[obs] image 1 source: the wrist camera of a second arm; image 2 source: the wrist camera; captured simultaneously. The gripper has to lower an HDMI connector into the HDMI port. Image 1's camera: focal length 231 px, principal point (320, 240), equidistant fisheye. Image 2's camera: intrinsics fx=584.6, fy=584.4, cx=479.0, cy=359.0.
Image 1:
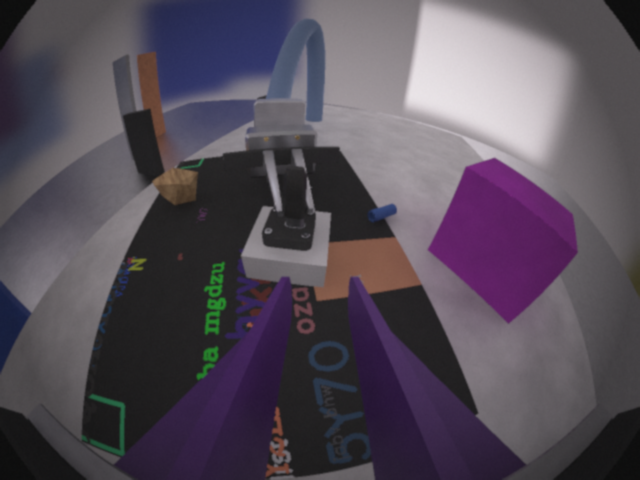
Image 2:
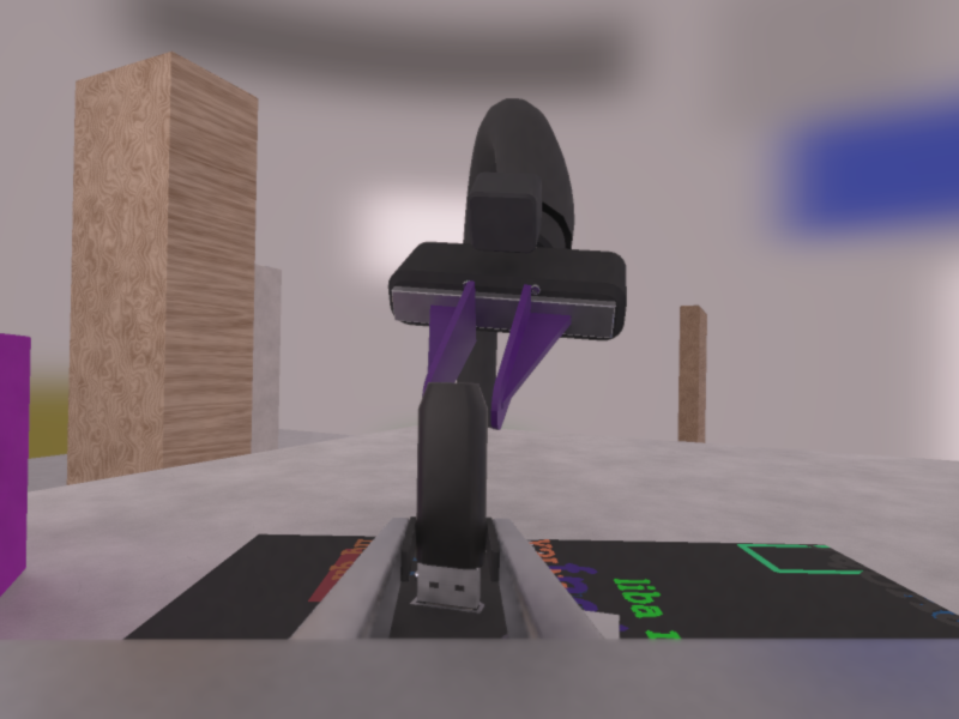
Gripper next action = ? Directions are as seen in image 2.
It's lined up and straight, so slide it straight in.

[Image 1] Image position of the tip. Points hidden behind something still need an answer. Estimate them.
(294, 224)

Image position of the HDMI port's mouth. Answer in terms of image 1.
(294, 225)

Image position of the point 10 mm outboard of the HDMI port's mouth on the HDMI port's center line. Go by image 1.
(295, 215)

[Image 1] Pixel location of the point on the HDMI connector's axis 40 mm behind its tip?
(295, 180)

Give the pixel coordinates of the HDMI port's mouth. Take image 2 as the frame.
(449, 602)

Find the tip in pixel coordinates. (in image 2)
(449, 601)

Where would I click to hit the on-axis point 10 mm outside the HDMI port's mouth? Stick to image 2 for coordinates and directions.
(449, 558)

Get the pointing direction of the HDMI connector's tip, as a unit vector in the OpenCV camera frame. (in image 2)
[-0.02, 1.00, -0.01]

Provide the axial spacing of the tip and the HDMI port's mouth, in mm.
0.2 mm

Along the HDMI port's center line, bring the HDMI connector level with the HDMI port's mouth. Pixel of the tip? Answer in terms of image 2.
(449, 602)

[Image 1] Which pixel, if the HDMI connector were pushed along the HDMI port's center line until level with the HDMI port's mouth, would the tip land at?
(294, 225)
